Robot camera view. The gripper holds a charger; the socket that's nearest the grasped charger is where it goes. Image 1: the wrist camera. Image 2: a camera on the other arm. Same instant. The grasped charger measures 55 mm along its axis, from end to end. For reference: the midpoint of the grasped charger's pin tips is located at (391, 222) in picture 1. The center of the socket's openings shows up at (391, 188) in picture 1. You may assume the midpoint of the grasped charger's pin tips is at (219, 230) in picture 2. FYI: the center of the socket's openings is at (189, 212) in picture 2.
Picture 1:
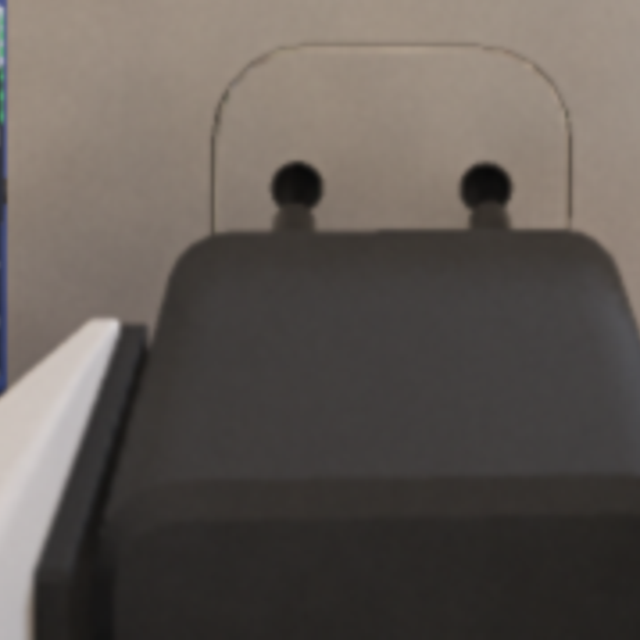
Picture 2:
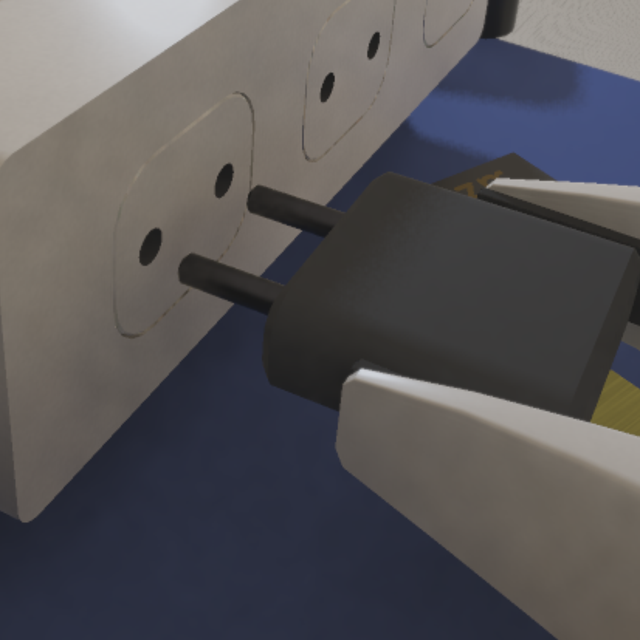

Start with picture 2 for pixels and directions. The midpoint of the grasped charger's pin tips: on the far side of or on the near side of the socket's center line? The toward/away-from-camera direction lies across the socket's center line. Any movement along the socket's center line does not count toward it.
far side

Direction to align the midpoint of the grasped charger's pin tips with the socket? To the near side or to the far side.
near side

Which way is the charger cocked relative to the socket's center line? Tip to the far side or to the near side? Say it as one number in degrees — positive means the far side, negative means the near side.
-1
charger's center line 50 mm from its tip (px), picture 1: (403, 554)
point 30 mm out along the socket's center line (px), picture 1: (387, 341)
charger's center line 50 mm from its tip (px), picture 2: (566, 352)
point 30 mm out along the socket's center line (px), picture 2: (382, 283)
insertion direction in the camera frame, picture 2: [-0.89, -0.28, 0.35]
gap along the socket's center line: 5 mm
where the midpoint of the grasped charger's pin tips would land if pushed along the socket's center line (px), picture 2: (189, 219)
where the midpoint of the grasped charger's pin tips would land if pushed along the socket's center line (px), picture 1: (392, 200)
